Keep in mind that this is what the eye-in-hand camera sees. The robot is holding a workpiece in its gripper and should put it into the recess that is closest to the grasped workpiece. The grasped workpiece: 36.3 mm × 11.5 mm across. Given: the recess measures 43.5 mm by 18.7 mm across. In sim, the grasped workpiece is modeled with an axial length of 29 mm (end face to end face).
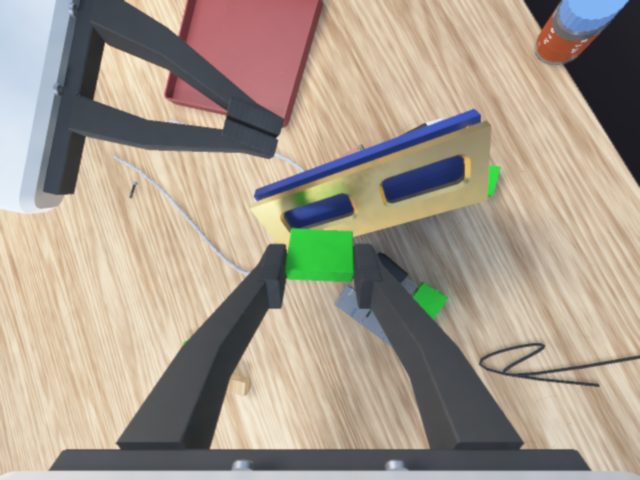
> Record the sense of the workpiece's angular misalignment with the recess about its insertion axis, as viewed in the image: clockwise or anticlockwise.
clockwise

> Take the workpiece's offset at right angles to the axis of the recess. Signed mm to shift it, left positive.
2.1 mm

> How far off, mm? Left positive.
-2.1 mm

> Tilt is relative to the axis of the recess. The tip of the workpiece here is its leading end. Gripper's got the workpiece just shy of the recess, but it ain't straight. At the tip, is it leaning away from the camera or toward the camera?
Toward

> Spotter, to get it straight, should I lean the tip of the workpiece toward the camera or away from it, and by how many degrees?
Away from the camera, 5°

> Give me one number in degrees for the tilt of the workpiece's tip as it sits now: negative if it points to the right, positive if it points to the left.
-2°

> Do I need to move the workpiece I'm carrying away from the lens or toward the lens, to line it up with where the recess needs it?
I need to move it toward the lens.
